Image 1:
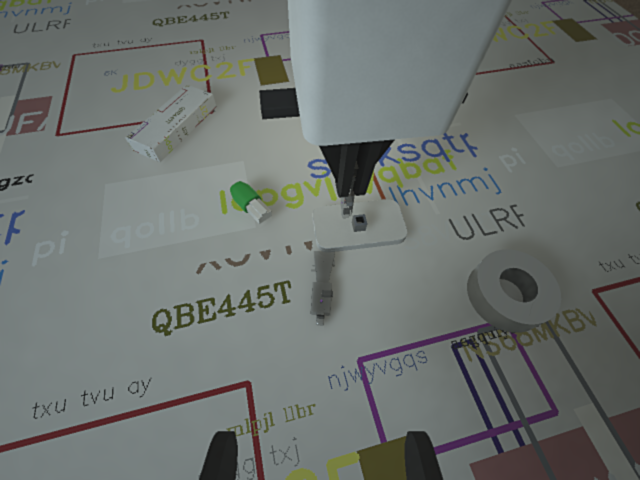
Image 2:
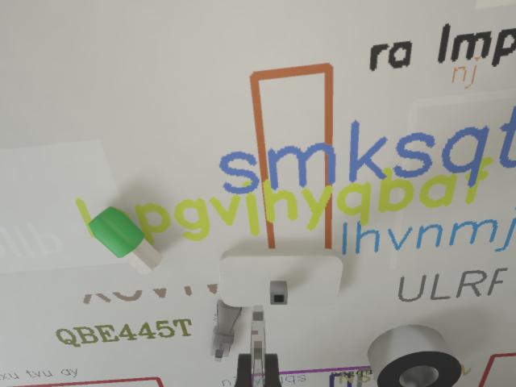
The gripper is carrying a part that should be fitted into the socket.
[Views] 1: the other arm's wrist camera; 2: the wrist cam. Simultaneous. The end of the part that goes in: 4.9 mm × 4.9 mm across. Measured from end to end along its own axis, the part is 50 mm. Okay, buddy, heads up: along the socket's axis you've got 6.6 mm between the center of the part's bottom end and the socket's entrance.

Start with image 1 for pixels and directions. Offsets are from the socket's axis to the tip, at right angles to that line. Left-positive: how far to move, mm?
-10.5 mm

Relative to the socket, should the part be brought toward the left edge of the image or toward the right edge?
It should be brought toward the right edge.

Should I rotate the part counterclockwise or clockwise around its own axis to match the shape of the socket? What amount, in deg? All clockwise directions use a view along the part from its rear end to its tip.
Can't tell exactly from this view: somewhere between 25 degrees clockwise and 7 degrees counterclockwise. A closer look or another angle would help.

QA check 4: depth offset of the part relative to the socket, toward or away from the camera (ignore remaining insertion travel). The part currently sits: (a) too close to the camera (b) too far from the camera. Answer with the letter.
a

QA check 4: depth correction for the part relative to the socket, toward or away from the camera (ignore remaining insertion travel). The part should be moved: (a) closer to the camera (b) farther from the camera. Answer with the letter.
b

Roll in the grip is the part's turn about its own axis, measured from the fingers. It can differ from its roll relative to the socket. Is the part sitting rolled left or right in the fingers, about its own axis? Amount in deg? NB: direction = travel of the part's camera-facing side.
Unclear from this view: probably between 17 degrees left and 15 degrees right. A closer look or another angle would help.
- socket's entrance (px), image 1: [360, 219]
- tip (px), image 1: [345, 215]
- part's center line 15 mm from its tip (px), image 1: [346, 201]
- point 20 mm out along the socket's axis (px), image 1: [363, 202]
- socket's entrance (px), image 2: [279, 298]
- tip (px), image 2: [258, 308]
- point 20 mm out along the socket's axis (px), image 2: [281, 332]
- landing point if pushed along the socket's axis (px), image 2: [258, 298]
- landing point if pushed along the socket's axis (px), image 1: [344, 221]
